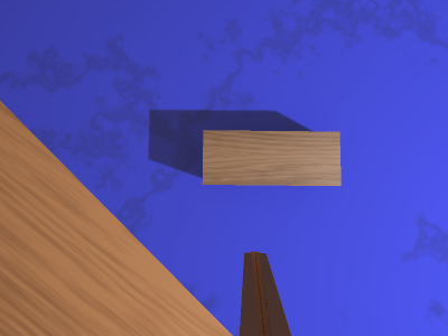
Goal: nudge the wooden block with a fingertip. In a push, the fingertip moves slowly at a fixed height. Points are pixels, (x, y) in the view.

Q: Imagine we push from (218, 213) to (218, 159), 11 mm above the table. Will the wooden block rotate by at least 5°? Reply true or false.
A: true
